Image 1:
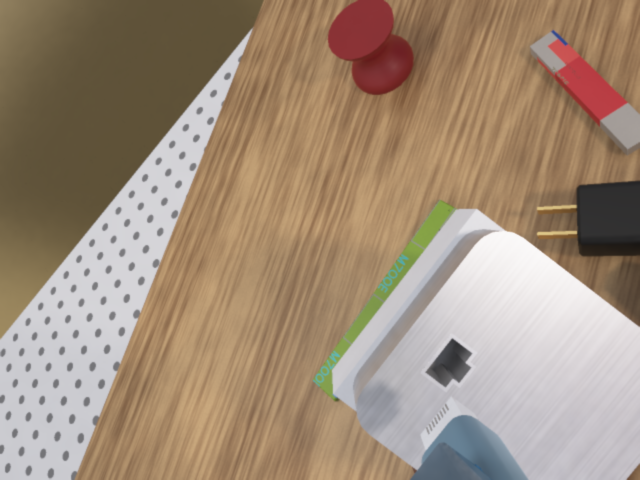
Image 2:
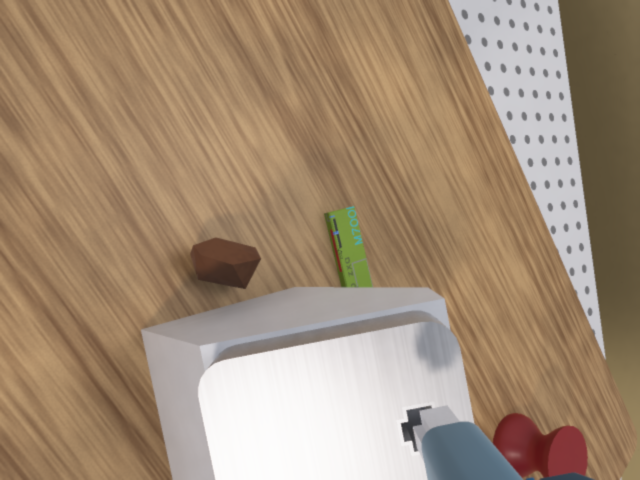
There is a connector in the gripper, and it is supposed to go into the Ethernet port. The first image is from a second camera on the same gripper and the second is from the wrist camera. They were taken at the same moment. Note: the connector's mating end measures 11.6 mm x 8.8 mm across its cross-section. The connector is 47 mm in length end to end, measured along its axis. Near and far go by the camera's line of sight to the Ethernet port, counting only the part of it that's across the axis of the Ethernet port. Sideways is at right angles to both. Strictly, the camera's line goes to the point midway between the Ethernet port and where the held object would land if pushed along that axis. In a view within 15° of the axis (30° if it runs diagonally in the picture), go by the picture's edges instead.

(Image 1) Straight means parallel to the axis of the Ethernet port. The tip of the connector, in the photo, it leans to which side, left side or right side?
right
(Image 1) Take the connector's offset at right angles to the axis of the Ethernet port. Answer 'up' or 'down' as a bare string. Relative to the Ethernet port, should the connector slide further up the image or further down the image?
up
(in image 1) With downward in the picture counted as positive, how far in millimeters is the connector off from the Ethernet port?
+7 mm
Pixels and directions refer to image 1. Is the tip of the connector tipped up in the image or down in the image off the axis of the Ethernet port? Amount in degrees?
0°
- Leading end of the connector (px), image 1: [447, 423]
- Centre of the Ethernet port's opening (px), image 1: [448, 362]
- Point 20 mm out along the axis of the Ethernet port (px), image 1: [468, 387]
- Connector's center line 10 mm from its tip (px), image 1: [456, 443]
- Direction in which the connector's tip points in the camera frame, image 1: [0.05, -0.06, 1.00]
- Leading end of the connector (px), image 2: [437, 432]
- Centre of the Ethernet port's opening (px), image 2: [422, 428]
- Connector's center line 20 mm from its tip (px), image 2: [462, 471]
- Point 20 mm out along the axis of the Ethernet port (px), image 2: [438, 462]
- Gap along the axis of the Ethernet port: 0.024 m
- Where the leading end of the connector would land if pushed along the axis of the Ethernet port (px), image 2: [418, 395]
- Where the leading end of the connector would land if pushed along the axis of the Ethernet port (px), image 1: [426, 387]
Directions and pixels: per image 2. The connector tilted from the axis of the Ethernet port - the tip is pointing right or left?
Left
